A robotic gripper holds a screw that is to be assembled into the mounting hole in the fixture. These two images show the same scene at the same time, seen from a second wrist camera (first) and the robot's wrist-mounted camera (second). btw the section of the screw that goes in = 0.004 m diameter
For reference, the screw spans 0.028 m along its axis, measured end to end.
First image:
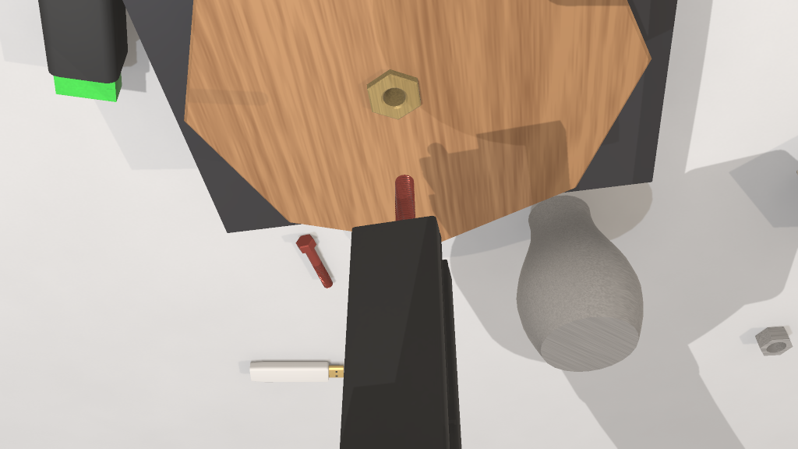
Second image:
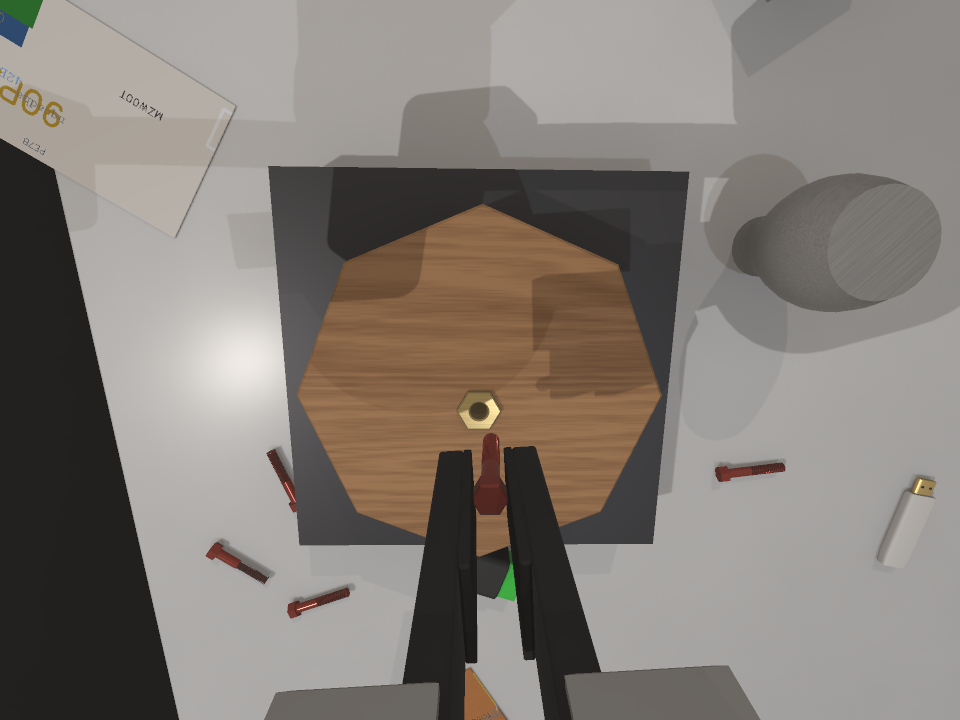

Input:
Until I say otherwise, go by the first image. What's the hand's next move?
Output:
Tilt the screw's tail end 2.9° away from the camera, pivoting on its tip. Shift the screw 1.2 mm left and 2.4 mm toward the camera. Then slide it straight in.
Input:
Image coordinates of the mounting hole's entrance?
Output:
(394, 98)
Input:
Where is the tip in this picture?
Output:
(404, 181)
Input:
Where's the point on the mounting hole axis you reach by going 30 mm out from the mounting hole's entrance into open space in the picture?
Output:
(398, 192)
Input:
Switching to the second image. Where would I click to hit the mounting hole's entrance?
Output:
(478, 411)
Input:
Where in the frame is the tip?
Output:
(491, 440)
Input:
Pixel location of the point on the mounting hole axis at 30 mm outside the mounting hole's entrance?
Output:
(481, 453)
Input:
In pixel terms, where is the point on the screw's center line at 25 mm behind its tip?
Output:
(490, 493)
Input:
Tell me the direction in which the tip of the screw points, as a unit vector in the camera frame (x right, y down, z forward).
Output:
[0.03, -0.23, 0.97]
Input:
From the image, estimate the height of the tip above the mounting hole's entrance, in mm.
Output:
24.4 mm
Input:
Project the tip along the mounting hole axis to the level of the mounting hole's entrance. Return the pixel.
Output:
(487, 408)
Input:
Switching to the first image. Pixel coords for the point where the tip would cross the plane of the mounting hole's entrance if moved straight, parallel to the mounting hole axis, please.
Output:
(400, 106)
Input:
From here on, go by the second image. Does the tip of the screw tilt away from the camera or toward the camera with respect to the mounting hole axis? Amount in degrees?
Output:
Toward, 0.7°
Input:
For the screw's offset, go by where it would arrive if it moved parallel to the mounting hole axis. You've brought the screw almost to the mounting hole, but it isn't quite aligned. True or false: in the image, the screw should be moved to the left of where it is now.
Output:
True
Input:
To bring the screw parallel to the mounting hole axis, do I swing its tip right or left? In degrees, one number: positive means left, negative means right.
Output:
+3.1
